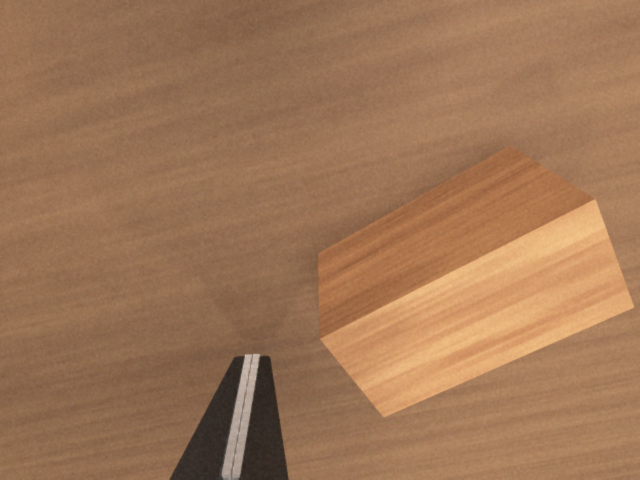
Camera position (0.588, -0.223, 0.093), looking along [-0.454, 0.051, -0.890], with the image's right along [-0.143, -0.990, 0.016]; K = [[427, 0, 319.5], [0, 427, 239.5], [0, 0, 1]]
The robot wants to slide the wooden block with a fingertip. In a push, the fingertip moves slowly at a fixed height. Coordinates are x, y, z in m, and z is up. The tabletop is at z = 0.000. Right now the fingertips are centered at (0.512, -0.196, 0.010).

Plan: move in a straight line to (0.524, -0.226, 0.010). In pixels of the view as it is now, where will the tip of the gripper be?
(366, 313)

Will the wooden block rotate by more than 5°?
No

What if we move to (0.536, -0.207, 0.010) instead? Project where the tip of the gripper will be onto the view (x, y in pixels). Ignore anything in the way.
(276, 282)
